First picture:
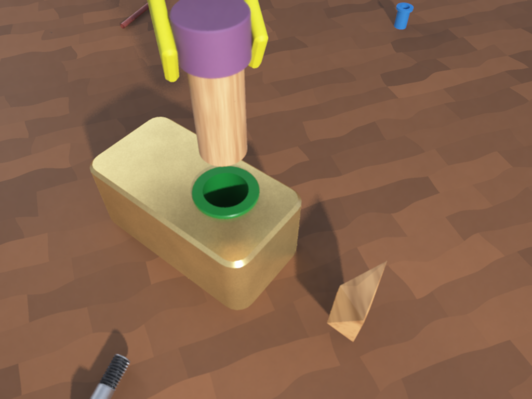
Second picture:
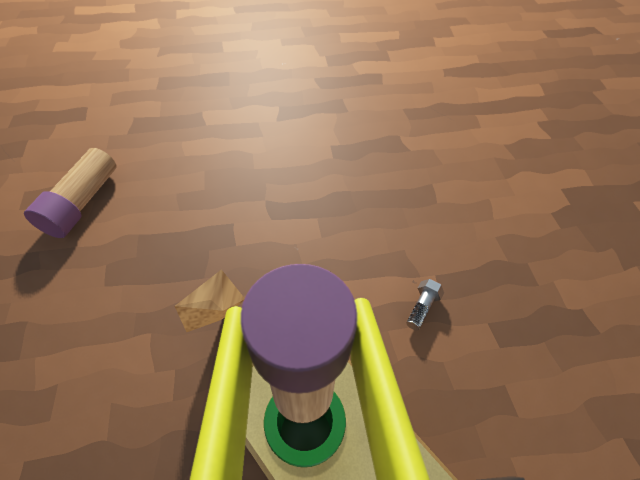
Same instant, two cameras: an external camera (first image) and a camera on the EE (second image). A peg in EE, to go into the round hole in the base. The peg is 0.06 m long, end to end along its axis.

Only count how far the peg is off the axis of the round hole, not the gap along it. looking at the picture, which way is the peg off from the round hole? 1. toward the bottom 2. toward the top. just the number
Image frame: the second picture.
2
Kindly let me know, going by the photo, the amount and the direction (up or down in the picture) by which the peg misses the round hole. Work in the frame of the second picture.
Up, 3 mm
